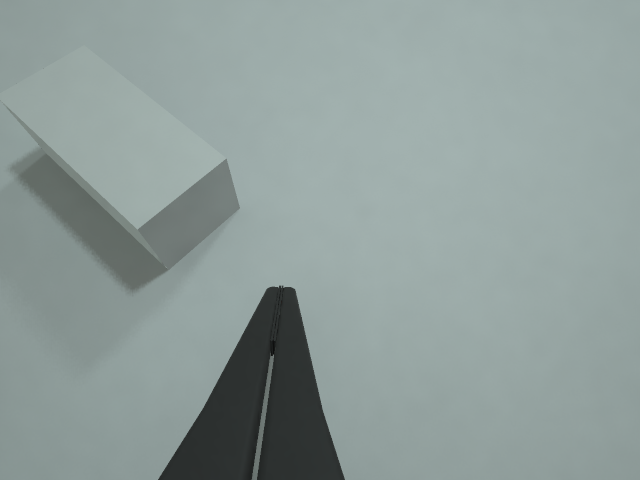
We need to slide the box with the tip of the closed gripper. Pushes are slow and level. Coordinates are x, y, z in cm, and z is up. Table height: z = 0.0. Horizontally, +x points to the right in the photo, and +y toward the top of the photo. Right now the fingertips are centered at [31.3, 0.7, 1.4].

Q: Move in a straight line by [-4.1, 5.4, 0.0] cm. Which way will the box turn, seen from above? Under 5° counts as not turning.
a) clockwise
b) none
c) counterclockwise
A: c

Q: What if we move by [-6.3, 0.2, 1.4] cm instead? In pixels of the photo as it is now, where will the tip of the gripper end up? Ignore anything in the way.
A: [86, 269]
